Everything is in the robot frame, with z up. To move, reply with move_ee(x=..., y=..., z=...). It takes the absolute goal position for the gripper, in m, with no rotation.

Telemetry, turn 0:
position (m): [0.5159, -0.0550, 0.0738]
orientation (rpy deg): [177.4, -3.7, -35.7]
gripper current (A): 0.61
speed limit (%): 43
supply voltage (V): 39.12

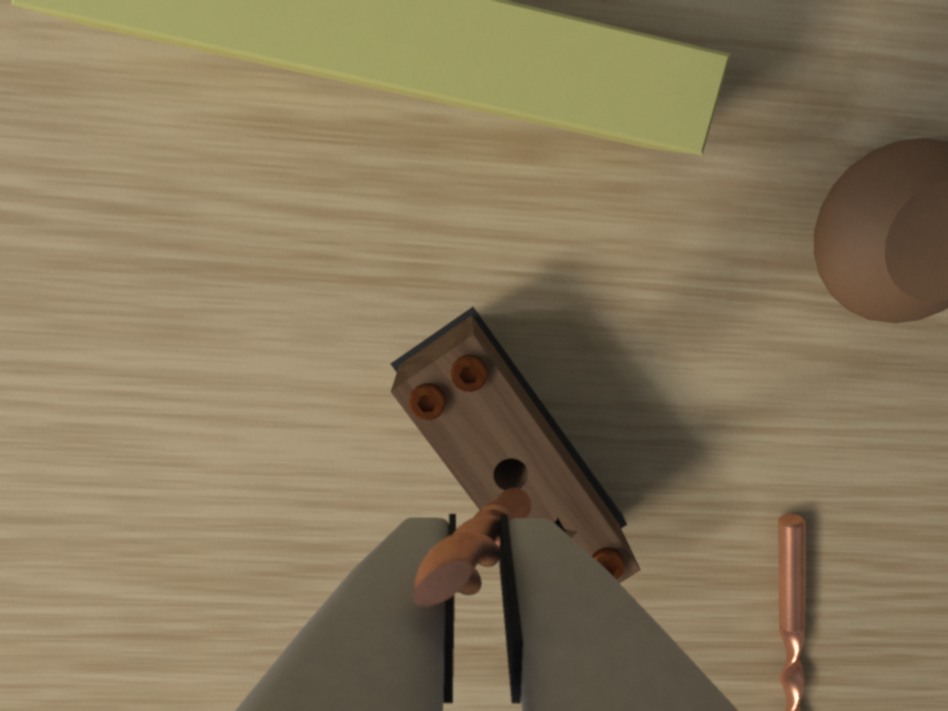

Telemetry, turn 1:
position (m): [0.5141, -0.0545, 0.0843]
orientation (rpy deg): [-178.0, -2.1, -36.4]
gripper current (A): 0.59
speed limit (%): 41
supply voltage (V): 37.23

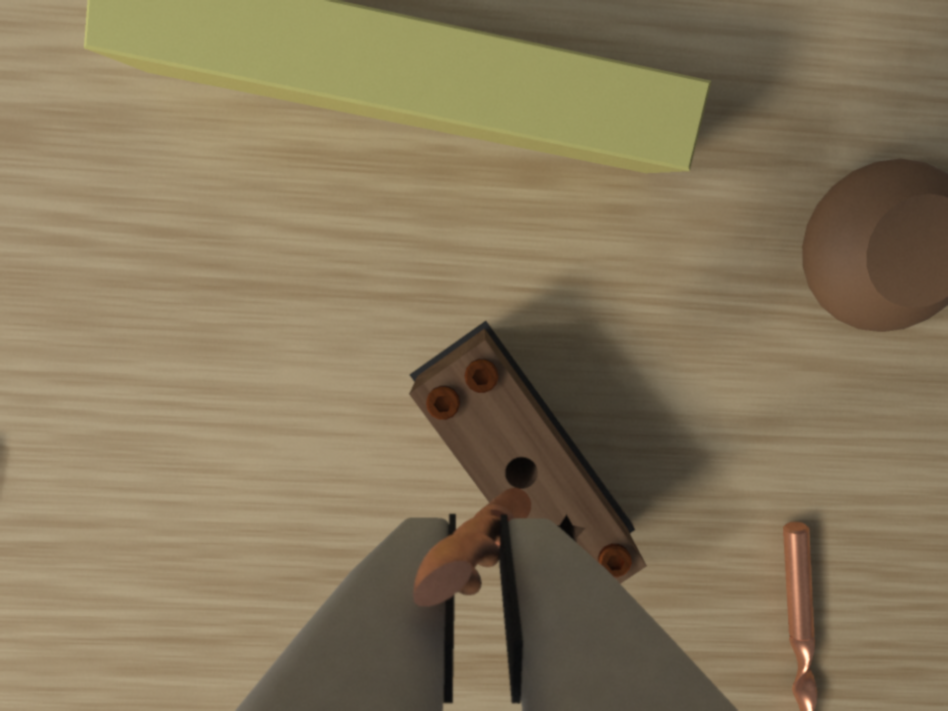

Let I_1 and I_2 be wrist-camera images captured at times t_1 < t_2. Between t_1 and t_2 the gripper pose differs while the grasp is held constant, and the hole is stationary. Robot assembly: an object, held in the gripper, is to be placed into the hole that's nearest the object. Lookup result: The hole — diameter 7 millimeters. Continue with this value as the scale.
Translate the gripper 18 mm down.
move_ee(x=0.5141, y=-0.0545, z=0.0663)
